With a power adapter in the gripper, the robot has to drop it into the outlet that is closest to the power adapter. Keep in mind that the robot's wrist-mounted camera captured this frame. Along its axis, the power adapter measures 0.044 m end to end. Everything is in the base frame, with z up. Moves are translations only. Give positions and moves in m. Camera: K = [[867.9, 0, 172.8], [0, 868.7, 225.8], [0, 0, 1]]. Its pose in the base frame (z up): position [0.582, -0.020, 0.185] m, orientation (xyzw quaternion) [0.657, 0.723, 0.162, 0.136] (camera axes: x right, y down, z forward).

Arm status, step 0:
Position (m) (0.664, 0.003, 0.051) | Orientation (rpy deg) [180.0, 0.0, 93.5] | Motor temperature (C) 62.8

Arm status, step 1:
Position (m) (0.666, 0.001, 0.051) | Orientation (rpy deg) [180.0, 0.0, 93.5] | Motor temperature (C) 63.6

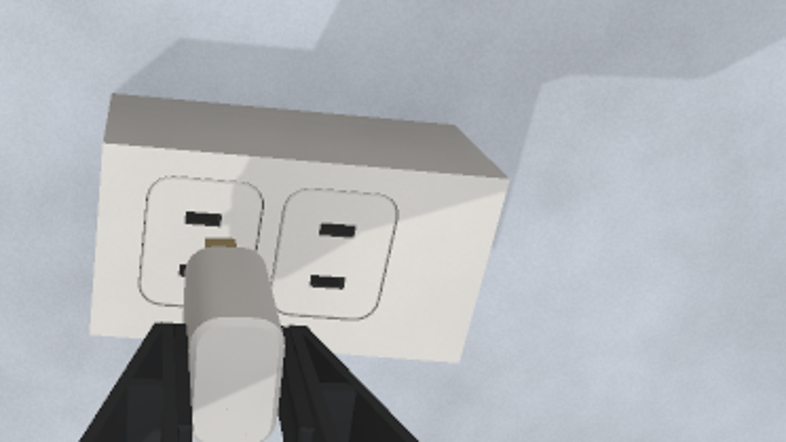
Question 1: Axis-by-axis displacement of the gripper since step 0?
(0.002, -0.002, 0.000)

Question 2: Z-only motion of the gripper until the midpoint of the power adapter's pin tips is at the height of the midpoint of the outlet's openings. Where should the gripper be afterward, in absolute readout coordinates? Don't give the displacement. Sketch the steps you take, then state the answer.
Now at (0.666, 0.001, 0.051)
Move by (0.000, 0.000, -0.005)
x: 0.666 + 0.000 = 0.666
y: 0.001 + 0.000 = 0.001
z: 0.051 - 0.005 = 0.046
=> (0.666, 0.001, 0.046)

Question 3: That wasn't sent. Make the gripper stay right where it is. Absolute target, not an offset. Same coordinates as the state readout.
(0.666, 0.001, 0.051)
